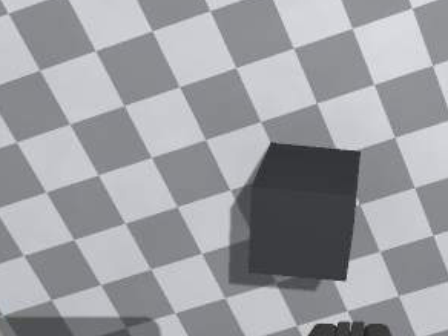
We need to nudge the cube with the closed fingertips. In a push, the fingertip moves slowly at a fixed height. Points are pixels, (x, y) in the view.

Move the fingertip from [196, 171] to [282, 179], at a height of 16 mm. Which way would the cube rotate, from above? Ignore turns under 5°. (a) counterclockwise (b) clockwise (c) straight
b
